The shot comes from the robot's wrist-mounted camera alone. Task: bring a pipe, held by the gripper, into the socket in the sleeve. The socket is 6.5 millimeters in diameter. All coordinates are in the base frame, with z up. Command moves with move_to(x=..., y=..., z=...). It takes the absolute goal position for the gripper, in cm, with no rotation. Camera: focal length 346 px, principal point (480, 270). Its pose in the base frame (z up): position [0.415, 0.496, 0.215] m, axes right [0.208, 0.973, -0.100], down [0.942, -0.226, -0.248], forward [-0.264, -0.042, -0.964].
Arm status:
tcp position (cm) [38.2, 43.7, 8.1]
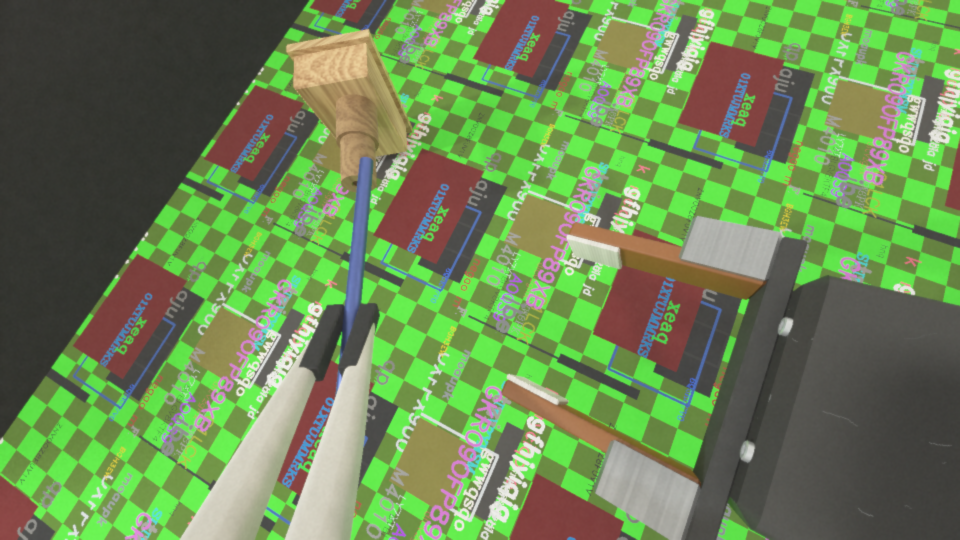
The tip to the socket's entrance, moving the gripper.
move_to(x=37.8, y=42.4, z=5.9)
